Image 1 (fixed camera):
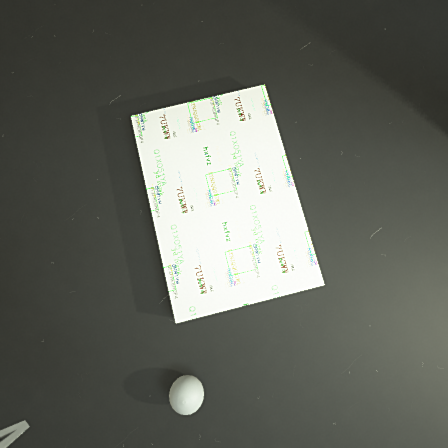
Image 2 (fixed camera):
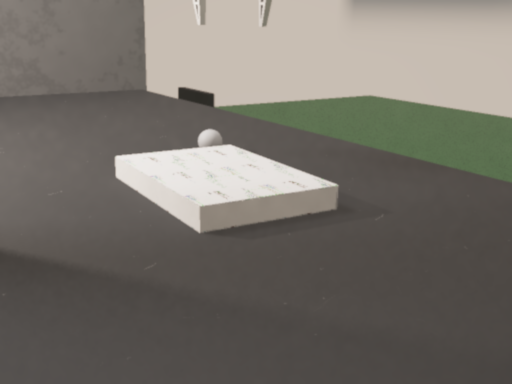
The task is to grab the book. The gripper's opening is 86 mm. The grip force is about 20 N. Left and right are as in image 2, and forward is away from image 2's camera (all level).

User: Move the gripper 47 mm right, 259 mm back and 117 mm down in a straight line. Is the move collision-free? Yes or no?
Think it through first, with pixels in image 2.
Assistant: Path of the gripper's tip: (231, 25) to (273, 170)
Height above the table: 159 mm to 42 mm
Nothing is in the way.
Answer: Yes
